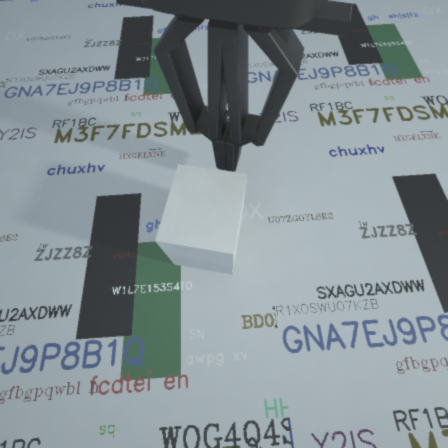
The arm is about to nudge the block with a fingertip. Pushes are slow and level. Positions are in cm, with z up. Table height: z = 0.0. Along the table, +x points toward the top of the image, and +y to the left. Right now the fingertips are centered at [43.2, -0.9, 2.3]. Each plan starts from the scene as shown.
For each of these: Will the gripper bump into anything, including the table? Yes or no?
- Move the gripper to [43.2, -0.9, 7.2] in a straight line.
No
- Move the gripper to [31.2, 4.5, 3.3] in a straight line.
Yes
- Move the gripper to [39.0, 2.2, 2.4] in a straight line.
Yes
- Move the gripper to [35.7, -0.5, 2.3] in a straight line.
Yes
